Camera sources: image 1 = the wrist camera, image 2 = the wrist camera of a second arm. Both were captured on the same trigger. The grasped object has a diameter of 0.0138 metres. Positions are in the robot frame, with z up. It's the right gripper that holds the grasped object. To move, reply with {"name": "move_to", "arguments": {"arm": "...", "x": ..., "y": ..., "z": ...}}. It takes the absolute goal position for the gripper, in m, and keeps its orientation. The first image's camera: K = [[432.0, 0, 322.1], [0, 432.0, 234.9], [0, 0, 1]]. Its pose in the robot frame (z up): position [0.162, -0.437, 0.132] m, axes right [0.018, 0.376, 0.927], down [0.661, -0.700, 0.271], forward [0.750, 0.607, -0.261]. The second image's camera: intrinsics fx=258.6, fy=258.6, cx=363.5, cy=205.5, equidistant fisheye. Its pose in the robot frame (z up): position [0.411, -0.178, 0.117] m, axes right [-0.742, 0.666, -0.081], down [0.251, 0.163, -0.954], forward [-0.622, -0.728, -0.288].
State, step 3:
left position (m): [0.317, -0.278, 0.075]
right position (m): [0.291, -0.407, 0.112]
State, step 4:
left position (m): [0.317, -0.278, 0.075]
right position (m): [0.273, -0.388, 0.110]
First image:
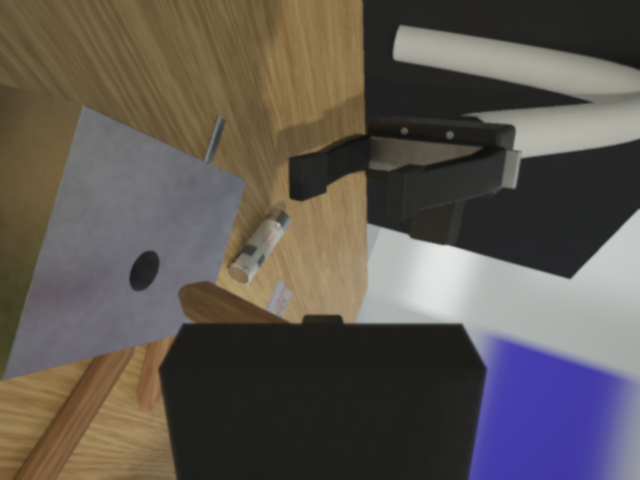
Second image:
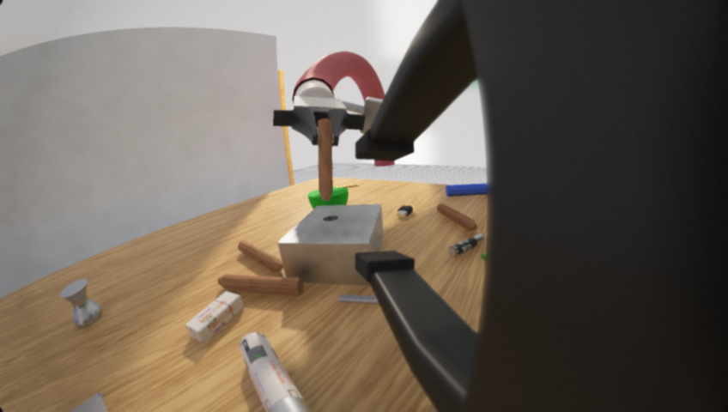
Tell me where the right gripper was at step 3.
[0.291, -0.407, 0.112]

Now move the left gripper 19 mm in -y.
{"name": "move_to", "arguments": {"arm": "left", "x": 0.317, "y": -0.297, "z": 0.075}}
